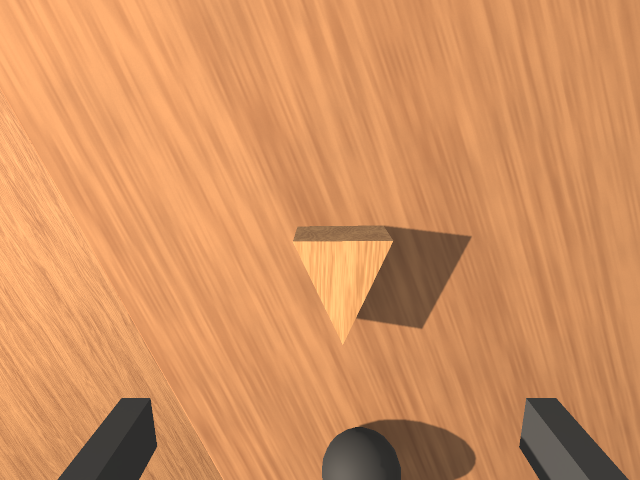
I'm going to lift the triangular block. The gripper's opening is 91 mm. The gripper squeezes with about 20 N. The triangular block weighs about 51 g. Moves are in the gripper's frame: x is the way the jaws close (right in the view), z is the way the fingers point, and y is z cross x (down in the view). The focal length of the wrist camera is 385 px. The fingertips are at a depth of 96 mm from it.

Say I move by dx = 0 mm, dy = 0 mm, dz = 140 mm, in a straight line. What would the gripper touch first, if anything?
Nothing
